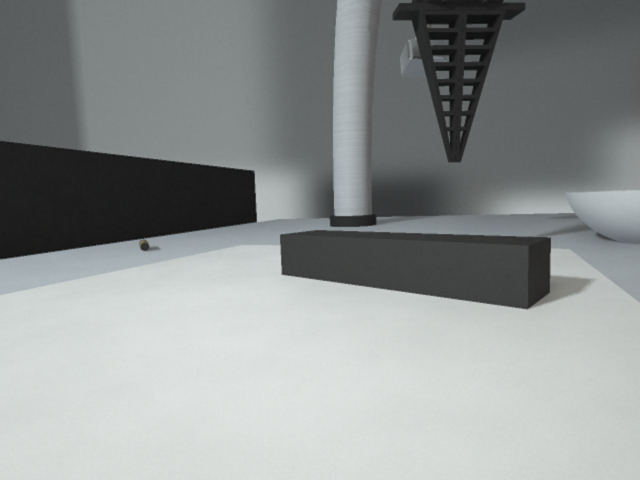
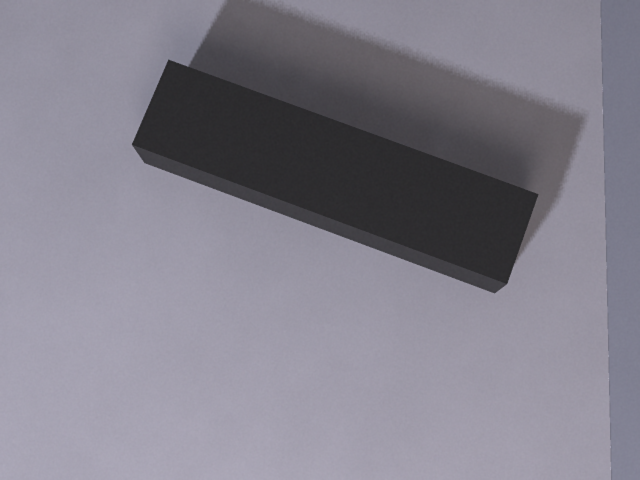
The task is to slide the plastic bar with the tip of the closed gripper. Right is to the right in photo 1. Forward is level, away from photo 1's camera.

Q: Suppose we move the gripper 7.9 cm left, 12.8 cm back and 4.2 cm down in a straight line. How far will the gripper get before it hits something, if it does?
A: All the way
